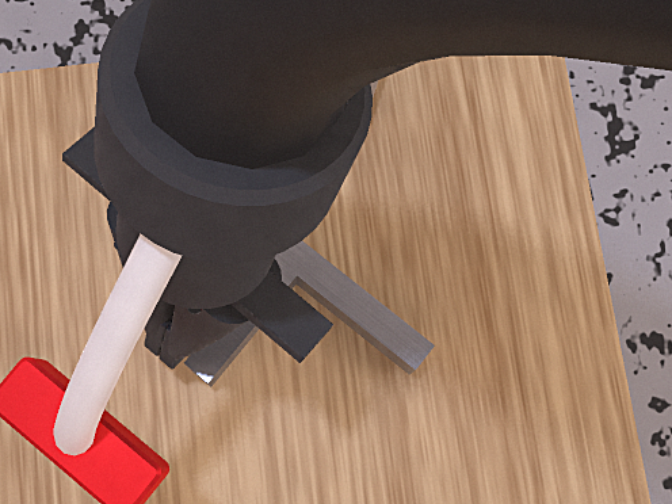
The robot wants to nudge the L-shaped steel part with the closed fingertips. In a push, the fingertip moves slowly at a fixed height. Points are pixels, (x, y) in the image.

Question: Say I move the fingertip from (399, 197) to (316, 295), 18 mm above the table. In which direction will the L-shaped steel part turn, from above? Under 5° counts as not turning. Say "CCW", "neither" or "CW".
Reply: neither
